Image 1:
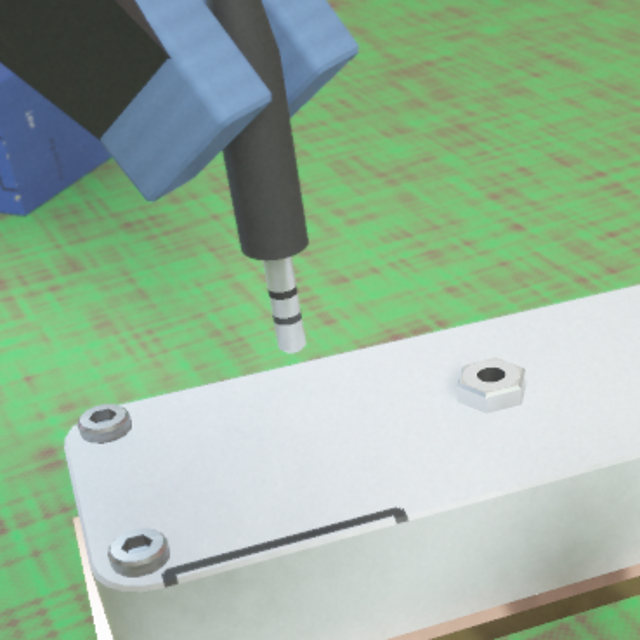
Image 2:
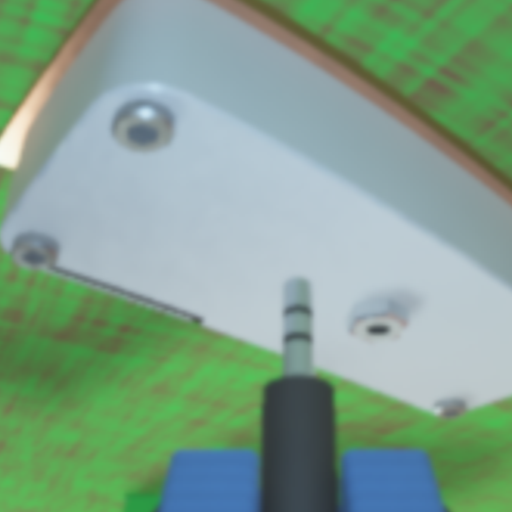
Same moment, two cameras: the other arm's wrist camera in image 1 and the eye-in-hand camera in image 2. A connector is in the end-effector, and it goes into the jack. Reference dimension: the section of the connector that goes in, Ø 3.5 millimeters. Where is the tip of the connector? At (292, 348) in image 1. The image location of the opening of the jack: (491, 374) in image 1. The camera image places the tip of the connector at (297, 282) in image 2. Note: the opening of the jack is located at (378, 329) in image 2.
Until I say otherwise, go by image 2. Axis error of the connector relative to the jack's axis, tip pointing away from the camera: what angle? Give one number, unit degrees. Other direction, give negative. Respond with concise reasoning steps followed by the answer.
If it were straight, the connector would be seen about 58° from end-on
It's seen about 57° from end-on
Its back end leans 58 - 57 = 1° toward the camera, so its tip points away from the camera
=> 1
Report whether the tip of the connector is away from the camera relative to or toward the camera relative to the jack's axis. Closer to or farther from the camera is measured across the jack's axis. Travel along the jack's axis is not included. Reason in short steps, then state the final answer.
Image 2: tip at (297, 282), jack at (378, 329)
Image 1: tip at (292, 348), jack at (491, 374)
Let g be the gap along the axis, d the offset away from image 2's camera, and s the offset to the right in image 2
s ≈ -10.3 mm
In image 2 it looks -6.2 mm out along the axis: 0.88 g + 0.47 d + 0.03 s = -6.2
In image 1 it looks -24.8 mm across the axis (right is positive): 0.91 d + 0.41 s = -24.8
Solving: g = 5.4 mm, d = -22.6 mm
=> toward
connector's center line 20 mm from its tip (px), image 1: (266, 197)
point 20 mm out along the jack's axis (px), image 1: (484, 230)
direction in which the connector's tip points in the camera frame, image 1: [0.05, 0.79, 0.62]
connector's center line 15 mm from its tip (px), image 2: (298, 398)
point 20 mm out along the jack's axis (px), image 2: (385, 458)
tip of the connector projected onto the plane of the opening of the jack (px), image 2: (297, 244)
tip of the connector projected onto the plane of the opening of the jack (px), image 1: (298, 384)
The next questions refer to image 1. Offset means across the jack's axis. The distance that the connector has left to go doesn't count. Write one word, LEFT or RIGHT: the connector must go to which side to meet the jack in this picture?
RIGHT
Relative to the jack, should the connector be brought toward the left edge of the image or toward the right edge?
It should be brought toward the right edge.
